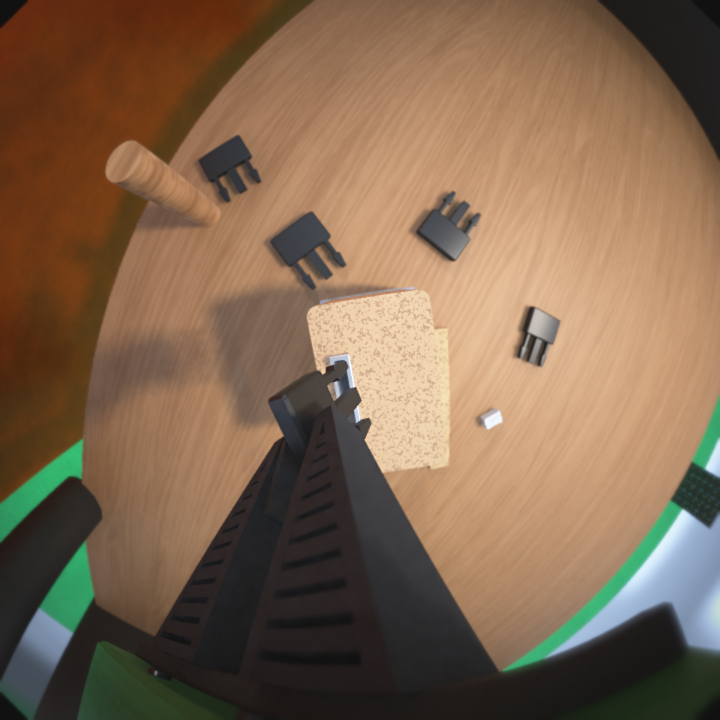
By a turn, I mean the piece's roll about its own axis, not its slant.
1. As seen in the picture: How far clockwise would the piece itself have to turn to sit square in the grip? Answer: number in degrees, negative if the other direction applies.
-16
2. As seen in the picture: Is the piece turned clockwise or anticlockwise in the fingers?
Clockwise
